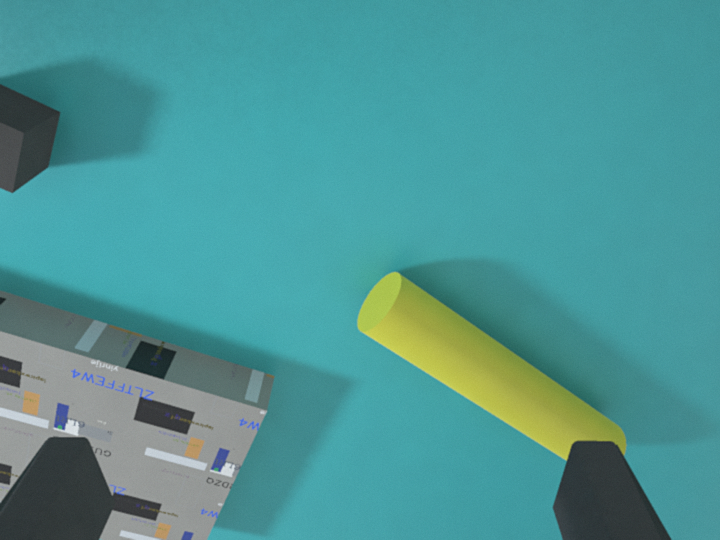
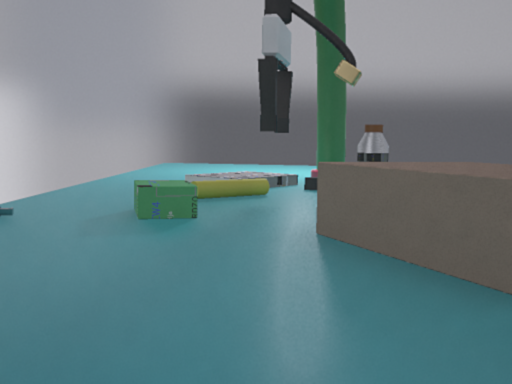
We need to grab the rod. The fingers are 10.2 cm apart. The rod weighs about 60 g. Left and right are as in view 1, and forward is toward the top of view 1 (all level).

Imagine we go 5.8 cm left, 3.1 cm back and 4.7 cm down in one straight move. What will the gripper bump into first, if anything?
Nothing
